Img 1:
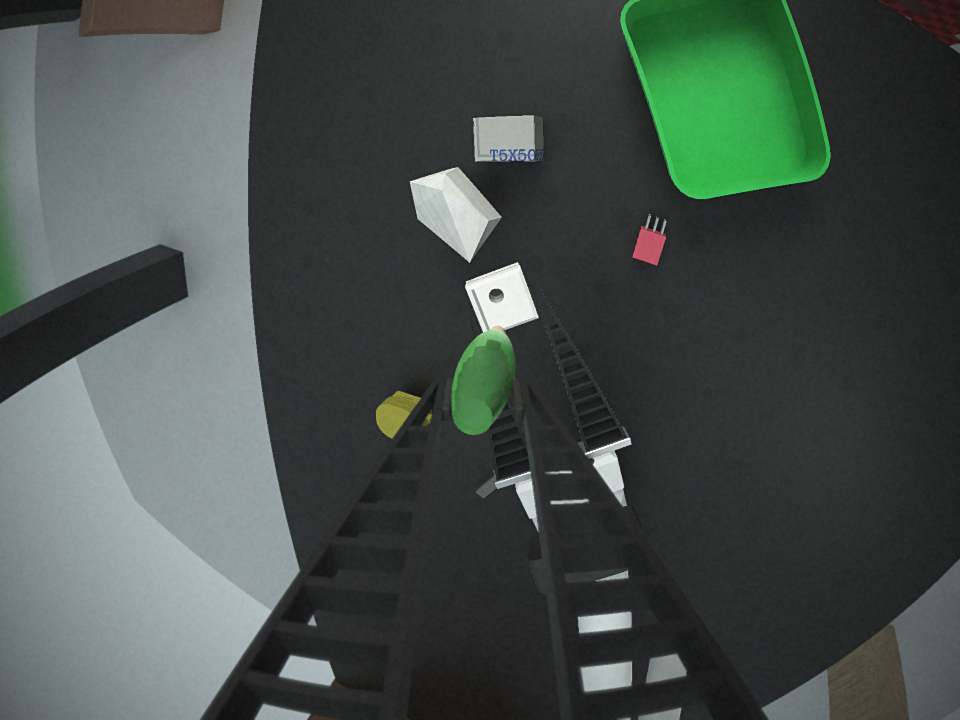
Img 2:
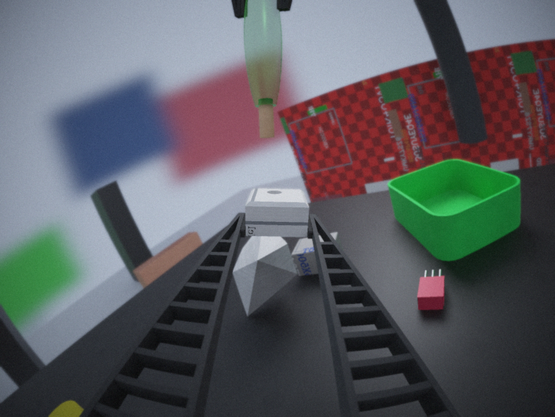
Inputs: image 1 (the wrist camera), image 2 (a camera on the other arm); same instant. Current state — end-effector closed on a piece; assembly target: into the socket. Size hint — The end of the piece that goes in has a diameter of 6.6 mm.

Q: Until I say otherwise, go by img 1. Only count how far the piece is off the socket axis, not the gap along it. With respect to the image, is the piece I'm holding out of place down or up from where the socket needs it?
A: down

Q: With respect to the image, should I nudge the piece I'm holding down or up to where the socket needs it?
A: up

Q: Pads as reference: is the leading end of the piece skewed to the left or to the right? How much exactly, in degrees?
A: 6 degrees right

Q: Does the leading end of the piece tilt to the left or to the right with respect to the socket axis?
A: Right

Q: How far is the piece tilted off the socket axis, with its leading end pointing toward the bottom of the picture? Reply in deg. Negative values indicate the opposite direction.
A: 5

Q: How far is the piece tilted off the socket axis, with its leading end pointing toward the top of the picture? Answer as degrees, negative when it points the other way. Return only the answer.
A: -5

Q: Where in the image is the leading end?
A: (497, 332)

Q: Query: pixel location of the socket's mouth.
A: (496, 295)

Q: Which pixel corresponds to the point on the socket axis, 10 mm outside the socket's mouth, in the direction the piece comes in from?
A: (497, 300)

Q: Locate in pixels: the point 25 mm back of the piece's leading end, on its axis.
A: (493, 347)

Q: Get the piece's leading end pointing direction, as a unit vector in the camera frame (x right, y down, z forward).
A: [0.11, -0.29, 0.95]

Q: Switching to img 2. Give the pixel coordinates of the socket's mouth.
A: (274, 192)

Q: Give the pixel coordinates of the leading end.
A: (267, 137)

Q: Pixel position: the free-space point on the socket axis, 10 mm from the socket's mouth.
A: (274, 172)

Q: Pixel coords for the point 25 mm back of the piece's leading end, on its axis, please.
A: (264, 84)

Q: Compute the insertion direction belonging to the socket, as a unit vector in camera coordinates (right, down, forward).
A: [-0.02, 0.95, 0.31]

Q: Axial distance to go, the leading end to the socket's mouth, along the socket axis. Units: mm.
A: 27.9 mm

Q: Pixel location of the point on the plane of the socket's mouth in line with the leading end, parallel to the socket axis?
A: (266, 196)

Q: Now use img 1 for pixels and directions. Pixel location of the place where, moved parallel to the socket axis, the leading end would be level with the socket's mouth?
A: (495, 315)

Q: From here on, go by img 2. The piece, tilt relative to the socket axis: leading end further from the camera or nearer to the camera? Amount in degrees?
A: 7 degrees nearer

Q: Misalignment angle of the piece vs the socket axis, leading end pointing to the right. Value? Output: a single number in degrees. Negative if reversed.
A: 4

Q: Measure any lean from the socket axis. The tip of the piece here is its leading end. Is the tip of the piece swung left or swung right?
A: It's swung right.
